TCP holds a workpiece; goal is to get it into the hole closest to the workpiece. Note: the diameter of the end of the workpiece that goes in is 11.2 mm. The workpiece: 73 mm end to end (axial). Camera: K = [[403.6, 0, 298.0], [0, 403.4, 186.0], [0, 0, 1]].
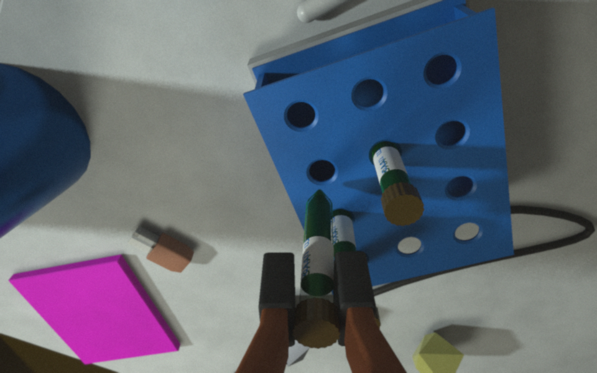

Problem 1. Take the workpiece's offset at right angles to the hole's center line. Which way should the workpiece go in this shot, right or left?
It should go right.
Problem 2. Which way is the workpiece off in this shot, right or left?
It's off to the left.
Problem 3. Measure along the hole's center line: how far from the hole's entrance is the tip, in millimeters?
7.4 mm
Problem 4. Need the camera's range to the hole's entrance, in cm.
18.2 cm
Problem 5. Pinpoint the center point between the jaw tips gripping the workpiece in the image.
(314, 272)
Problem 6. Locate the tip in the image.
(319, 191)
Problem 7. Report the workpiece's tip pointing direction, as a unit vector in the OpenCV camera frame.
[0.06, -0.56, 0.83]
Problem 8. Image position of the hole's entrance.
(322, 172)
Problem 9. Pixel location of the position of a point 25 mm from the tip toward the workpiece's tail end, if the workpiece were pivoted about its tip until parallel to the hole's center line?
(321, 228)
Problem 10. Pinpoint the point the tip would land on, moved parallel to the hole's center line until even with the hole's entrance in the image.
(319, 182)
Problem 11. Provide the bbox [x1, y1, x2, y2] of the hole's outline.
[309, 160, 335, 183]
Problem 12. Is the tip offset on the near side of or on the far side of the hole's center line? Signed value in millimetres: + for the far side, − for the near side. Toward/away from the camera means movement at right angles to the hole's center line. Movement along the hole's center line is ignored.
5.5
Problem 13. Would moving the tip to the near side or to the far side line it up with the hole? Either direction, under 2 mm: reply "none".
Near side
